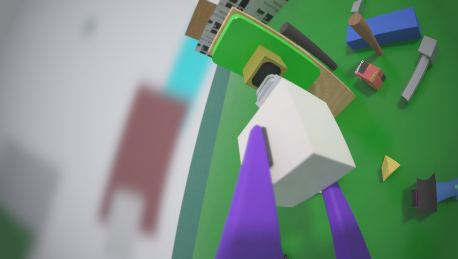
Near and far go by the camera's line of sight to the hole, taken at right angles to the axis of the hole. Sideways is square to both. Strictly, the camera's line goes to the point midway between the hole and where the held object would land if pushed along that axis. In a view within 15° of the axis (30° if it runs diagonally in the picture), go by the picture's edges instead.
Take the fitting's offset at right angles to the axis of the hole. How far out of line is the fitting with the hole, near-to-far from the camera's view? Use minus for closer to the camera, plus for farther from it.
+2.2 mm

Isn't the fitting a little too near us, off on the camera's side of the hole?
No

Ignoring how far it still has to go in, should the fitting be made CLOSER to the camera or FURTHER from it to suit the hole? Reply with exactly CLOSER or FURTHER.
CLOSER
